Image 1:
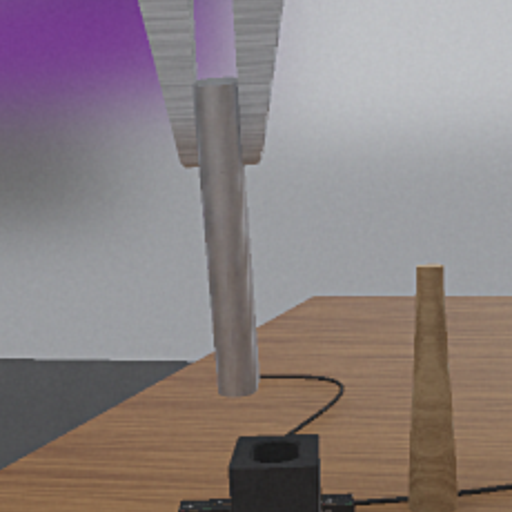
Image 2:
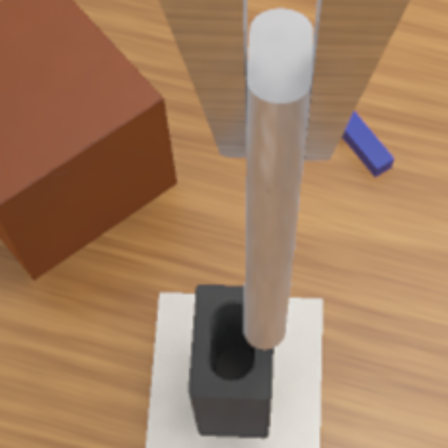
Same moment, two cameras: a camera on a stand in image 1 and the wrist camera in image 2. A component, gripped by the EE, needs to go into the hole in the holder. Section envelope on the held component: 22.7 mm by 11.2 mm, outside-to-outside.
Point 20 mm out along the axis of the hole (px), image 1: (272,383)
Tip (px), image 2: (266,312)
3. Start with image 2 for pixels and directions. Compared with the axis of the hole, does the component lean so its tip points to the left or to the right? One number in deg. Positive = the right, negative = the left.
-1
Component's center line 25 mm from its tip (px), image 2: (269,257)
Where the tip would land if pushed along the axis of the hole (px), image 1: (243,451)
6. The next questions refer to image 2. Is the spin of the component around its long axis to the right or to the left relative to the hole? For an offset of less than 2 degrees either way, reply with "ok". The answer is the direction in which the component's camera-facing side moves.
ok
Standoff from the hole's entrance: 20 mm
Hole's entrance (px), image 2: (233,340)
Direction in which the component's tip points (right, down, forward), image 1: [0.05, 0.92, 0.38]
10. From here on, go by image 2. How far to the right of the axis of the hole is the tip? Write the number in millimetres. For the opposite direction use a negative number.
+9
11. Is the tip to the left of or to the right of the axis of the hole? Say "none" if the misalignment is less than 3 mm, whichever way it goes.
Right
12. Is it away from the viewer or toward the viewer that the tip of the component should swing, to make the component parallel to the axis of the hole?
Away
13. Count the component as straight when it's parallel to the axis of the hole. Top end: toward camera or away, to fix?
toward
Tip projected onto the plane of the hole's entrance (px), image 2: (264,342)
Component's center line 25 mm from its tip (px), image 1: (232,299)
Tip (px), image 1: (239,384)
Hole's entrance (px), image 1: (275,450)
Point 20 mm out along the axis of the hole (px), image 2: (231,310)
